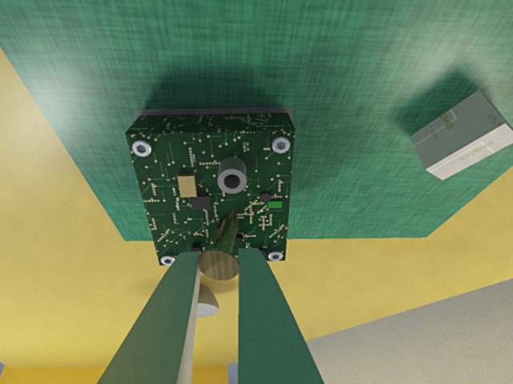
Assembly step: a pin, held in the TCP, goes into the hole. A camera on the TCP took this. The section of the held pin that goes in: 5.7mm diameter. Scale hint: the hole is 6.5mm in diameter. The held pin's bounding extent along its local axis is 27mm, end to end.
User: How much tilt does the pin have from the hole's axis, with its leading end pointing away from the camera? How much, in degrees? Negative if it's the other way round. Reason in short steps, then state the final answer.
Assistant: If it were straight, the pin would be seen about 37° from end-on
It's seen about 39° from end-on
Its rear end leans 39 - 37 = 2° away from the camera, so its leading end points toward the camera
=> -2
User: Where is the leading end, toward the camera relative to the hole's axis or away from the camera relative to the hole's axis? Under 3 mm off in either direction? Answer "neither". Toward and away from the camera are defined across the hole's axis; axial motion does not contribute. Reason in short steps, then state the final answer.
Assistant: Leading end at [234, 209], hole at [232, 181]
Gap along the axis ≈ 10.7 mm
Pushed straight in, it lands at [234, 193]
Its miss has a component of 11.4 px away from the camera
Scale that way ≈ 2.17 px/mm
Offset = 11.4 / 2.17 = 5.3 mm
=> Away
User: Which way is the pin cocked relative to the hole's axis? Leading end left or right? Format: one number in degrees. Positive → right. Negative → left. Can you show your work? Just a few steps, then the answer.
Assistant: Leading end at [234, 209]
20 mm back along its center line: [223, 249]
If it were straight, that would be at [234, 248]
The difference has a component of 11.4 px left
At about 3.27 px/mm, that's 11.4 / 3.27 = 3.5 mm
Its rear end leans asin(3.5 / 20) = 10° that way, so its leading end points right
=> 10
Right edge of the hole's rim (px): [240, 181]
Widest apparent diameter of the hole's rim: 17 px
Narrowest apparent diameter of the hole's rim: 14 px
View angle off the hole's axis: 32 degrees
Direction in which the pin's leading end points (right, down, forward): [0.12, -0.56, 0.82]
